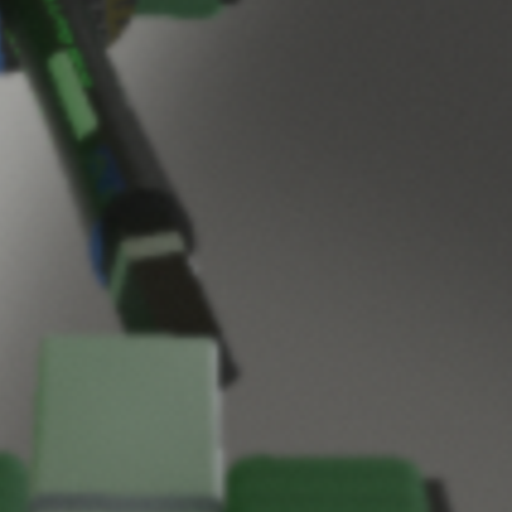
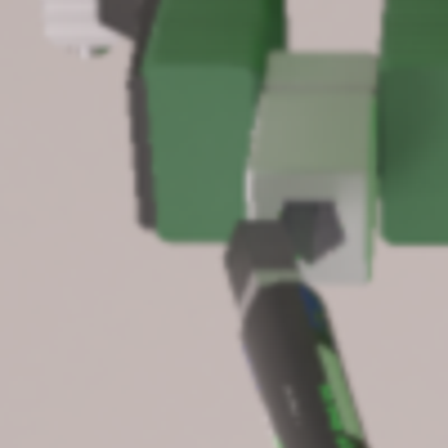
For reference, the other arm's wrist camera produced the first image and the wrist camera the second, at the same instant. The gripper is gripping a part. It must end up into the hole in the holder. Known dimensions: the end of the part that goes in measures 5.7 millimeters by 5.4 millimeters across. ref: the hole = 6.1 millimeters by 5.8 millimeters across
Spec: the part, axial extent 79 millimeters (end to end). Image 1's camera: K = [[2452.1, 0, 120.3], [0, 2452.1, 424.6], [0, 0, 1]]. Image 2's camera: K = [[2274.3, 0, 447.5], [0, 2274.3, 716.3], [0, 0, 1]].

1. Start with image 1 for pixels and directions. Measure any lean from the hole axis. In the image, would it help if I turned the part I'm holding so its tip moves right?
No

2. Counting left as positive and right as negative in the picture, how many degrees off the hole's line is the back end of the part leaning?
12°

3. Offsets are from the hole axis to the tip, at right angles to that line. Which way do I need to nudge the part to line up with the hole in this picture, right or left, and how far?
Left, 3.9 mm

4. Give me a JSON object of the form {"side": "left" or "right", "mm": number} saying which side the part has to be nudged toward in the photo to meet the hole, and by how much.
{"side": "left", "mm": 3.9}
